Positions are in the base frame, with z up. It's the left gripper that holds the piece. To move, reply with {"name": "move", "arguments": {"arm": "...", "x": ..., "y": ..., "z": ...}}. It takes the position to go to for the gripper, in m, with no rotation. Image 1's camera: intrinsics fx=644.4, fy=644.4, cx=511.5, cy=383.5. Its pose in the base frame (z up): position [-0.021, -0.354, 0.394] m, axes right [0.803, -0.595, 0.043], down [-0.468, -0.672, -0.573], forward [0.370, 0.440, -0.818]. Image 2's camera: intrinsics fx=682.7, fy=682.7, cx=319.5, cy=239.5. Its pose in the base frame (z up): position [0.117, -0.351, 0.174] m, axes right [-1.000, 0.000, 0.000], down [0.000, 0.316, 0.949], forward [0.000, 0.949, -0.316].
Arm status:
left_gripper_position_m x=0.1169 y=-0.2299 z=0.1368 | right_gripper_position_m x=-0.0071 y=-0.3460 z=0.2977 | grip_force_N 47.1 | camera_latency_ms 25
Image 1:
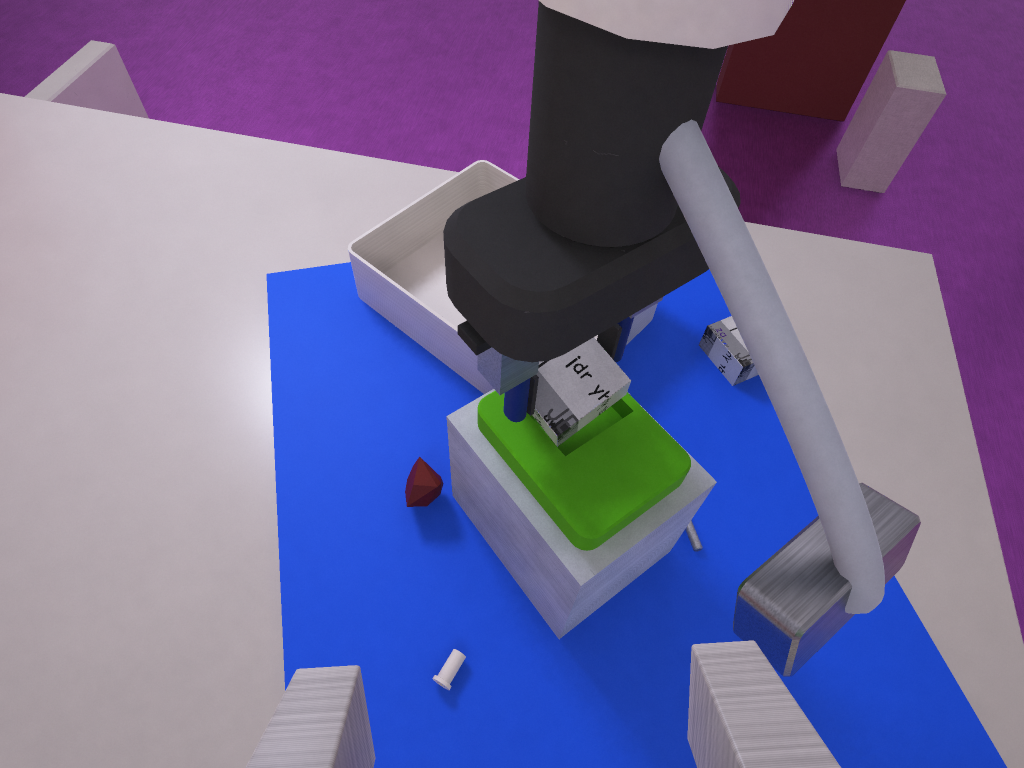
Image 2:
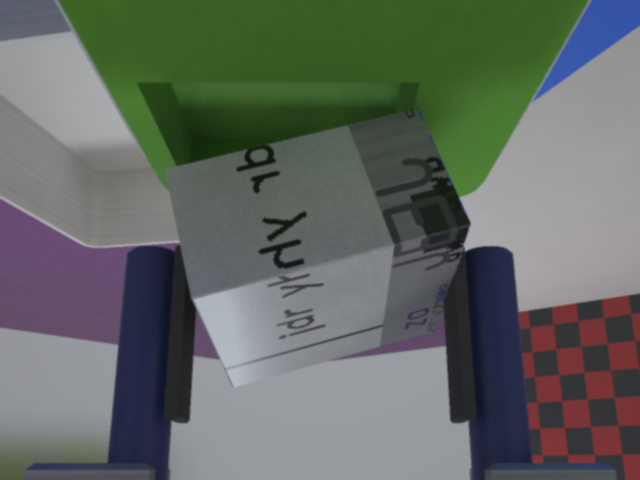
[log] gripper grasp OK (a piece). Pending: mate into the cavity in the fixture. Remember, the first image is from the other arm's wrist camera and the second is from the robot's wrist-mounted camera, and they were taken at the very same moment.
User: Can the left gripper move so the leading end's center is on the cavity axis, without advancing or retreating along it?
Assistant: {"name": "move", "arguments": {"arm": "left", "x": 0.1199, "y": -0.2337, "z": 0.1368}}

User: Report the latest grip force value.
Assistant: 47.1 N

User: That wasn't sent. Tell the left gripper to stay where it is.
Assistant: {"name": "move", "arguments": {"arm": "left", "x": 0.1169, "y": -0.2299, "z": 0.1368}}
